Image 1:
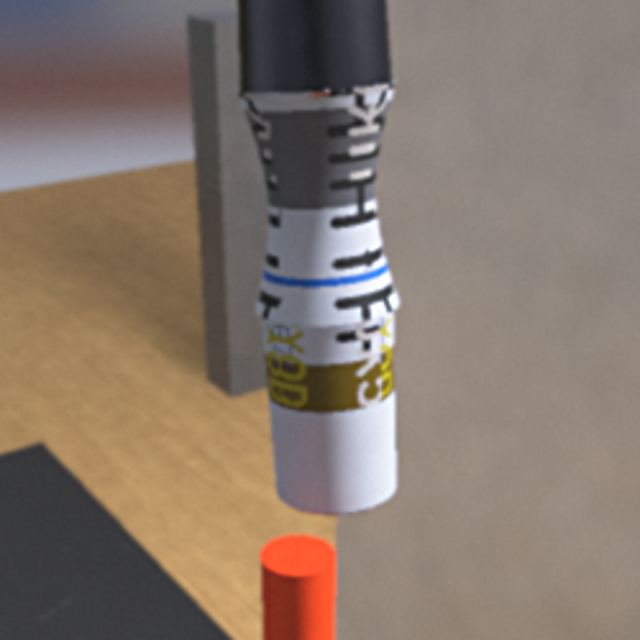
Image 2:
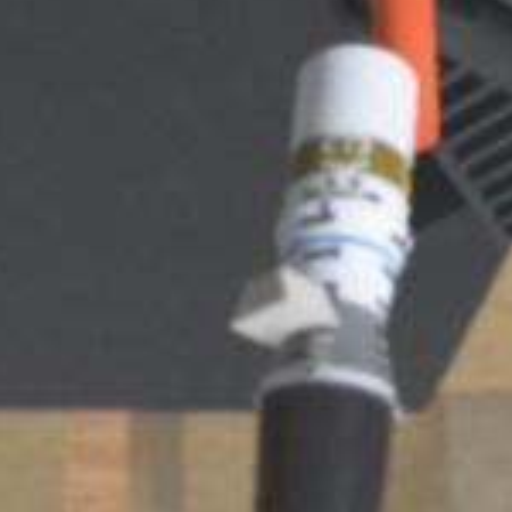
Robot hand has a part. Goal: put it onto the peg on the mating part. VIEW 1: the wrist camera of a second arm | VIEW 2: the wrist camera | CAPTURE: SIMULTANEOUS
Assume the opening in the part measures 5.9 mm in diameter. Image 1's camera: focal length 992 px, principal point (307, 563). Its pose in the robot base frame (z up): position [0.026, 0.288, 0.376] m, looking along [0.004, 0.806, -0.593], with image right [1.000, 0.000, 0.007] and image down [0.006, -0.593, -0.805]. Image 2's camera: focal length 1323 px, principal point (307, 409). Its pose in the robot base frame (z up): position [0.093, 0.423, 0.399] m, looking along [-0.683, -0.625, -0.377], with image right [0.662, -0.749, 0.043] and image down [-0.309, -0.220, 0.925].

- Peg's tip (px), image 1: (297, 554)
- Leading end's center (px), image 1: (335, 490)
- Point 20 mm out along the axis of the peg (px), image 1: (296, 290)
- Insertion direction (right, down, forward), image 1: [0.00, 0.83, 0.55]
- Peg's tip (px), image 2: (406, 133)
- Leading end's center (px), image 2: (357, 81)
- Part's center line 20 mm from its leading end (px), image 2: (337, 292)
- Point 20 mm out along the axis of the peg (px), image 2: (413, 334)
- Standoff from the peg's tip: 0.6 mm
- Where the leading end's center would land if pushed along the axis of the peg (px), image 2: (357, 76)
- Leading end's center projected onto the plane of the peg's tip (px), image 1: (335, 496)
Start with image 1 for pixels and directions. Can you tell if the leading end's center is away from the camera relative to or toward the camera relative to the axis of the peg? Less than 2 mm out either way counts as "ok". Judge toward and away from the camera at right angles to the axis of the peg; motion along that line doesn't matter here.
Away
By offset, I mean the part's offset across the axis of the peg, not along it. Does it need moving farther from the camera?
No.
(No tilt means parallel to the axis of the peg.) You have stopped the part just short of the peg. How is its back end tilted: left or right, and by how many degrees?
Left, 3°
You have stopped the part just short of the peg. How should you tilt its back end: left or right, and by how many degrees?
Right, 3°
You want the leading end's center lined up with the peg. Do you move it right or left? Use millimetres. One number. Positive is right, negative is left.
-2.9
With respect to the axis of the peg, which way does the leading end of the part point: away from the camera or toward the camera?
Toward
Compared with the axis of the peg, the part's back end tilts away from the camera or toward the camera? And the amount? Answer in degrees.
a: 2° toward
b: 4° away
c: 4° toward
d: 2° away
b
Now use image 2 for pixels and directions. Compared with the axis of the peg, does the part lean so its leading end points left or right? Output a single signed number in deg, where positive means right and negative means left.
5
